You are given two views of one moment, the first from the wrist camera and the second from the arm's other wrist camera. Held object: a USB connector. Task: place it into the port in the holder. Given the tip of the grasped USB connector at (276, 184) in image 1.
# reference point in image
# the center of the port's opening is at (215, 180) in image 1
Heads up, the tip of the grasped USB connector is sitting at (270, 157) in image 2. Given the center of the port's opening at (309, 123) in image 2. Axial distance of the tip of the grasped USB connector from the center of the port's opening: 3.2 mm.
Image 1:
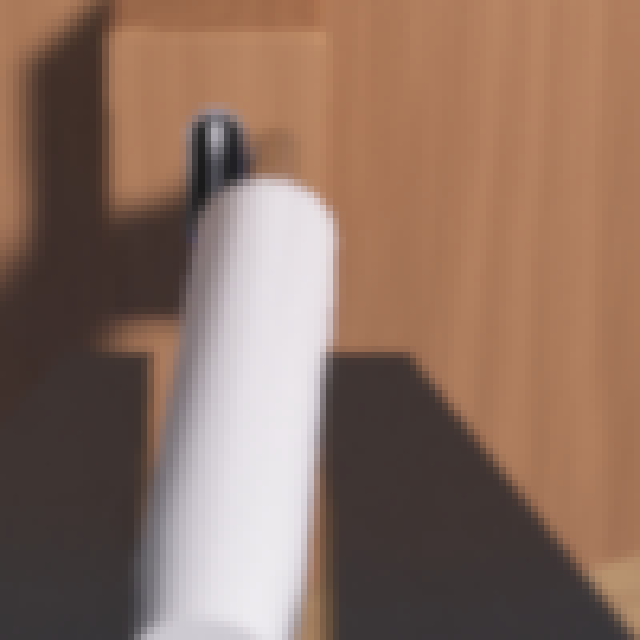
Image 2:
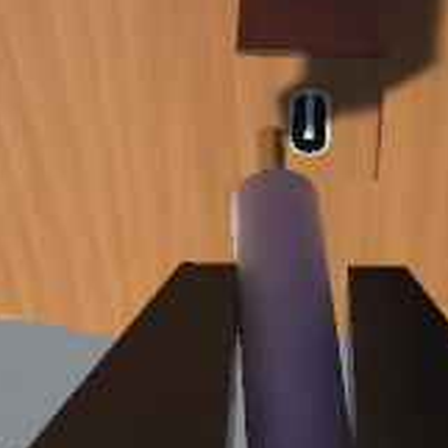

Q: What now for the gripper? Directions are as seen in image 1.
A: Swing the USB connector's rear end 6 deg to the right and 10 deg nearer to the camera, pivoting on its leading end. Shift the USB connector 4 mm to the left and 1 mm further from the camera. Then push it straight in.
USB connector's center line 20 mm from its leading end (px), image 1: (247, 397)
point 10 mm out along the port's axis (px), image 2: (308, 210)
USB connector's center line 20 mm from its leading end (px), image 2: (286, 321)
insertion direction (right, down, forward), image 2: [0.06, -0.73, 0.69]
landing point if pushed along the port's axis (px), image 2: (271, 130)
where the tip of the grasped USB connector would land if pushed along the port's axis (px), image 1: (274, 162)
